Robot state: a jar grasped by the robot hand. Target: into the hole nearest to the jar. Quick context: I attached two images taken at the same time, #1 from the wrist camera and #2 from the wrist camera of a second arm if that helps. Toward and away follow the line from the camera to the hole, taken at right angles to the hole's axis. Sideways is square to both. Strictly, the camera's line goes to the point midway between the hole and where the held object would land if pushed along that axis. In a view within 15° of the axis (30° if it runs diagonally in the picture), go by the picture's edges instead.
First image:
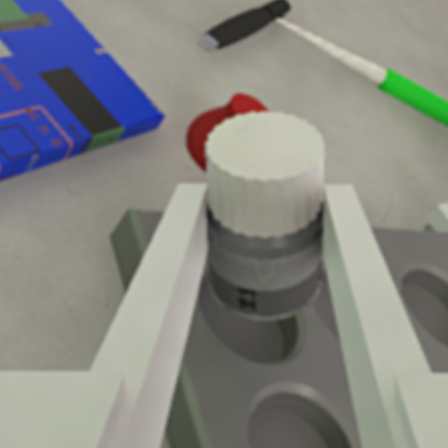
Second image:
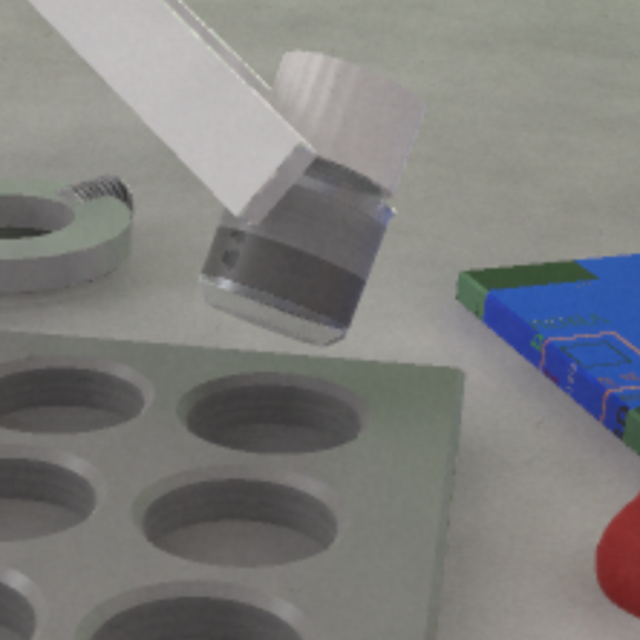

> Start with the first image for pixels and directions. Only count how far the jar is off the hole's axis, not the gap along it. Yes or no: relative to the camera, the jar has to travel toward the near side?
No
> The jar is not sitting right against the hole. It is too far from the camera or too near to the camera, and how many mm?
Too near to the camera, by 4.9 mm.
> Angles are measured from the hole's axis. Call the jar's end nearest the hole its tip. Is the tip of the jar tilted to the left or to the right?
The tip is tilted to the right.
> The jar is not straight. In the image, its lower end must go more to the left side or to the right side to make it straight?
left
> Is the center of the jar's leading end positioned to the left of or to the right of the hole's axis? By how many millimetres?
0.9 mm left
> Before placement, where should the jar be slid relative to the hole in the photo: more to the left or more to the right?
It should be slid more to the right.
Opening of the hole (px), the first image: (252, 307)
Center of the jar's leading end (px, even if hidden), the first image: (265, 286)
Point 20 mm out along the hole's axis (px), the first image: (306, 247)
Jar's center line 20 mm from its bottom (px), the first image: (265, 205)
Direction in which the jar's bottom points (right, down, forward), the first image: [0.00, 0.82, 0.57]
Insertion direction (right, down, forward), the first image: [-0.52, 0.68, 0.53]
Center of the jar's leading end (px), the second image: (266, 325)
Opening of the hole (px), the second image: (274, 411)
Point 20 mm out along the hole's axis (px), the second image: (280, 267)
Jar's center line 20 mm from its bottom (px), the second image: (319, 180)
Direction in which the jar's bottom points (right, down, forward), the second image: [-0.35, 0.93, 0.13]
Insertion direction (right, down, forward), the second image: [-0.02, 0.84, 0.54]
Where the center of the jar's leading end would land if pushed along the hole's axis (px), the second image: (263, 396)
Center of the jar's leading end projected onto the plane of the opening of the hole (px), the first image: (238, 316)
